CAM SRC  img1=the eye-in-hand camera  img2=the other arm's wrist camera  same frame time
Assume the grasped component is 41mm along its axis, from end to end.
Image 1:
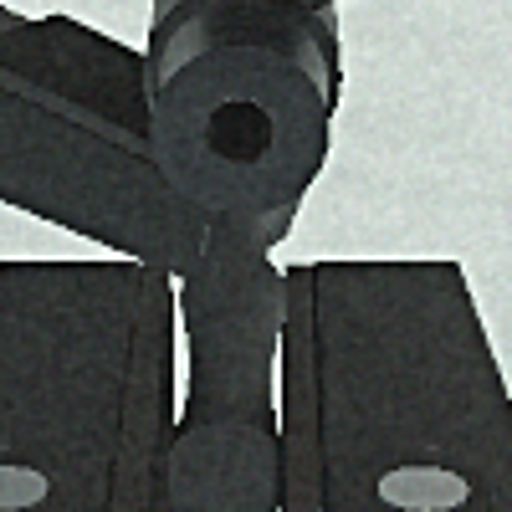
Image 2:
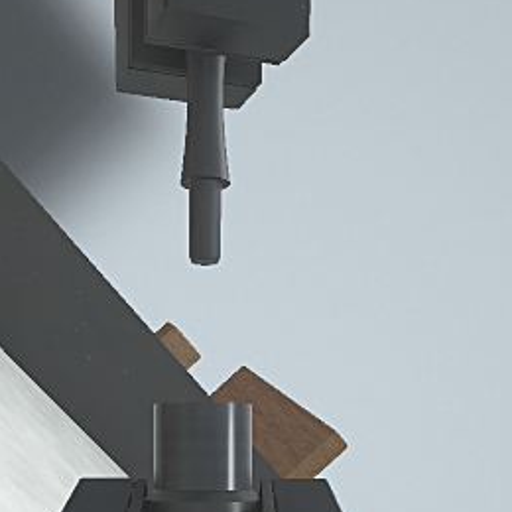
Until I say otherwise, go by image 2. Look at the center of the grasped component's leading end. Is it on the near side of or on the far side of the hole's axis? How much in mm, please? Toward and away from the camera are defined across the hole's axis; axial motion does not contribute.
0.1 mm to the far side
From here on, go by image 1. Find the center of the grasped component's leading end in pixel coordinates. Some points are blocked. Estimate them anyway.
x=236, y=233
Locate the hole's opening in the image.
x=240, y=131
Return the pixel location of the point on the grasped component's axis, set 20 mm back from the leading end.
x=232, y=337
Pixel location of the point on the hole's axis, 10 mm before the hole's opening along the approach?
x=238, y=170
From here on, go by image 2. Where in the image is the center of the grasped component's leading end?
x=204, y=262
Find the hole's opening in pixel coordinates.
x=203, y=405
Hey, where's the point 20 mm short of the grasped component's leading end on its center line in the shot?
x=205, y=141
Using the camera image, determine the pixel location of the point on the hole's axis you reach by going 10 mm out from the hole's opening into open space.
x=203, y=345
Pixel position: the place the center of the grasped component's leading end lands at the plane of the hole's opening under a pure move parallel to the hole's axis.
x=204, y=405
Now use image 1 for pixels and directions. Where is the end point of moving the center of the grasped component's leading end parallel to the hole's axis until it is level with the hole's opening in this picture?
x=240, y=134
